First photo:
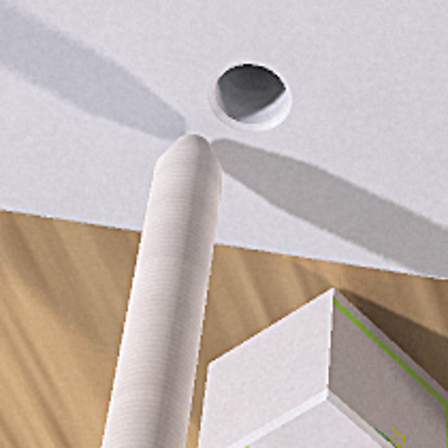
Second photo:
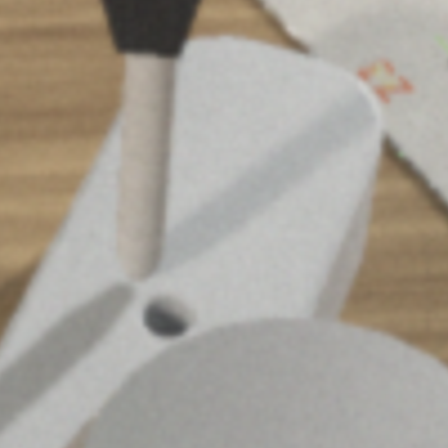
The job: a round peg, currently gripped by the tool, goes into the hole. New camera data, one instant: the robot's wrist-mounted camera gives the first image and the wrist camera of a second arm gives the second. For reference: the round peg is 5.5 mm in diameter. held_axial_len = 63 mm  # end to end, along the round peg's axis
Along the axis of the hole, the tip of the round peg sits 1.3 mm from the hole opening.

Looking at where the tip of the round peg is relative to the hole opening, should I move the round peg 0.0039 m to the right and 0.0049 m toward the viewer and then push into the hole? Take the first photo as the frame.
Yes. It's already straight, so go ahead.
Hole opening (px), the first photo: (250, 97)
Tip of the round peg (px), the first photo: (193, 149)
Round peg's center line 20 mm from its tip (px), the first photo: (165, 314)
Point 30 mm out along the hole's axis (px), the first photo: (217, 353)
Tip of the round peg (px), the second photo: (138, 271)
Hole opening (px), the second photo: (167, 315)
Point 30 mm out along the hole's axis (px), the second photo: (182, 134)
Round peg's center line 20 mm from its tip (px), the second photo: (146, 151)
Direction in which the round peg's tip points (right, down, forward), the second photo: [-0.04, 0.69, 0.72]
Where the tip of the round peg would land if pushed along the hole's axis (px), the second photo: (138, 278)
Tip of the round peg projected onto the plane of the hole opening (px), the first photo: (194, 139)
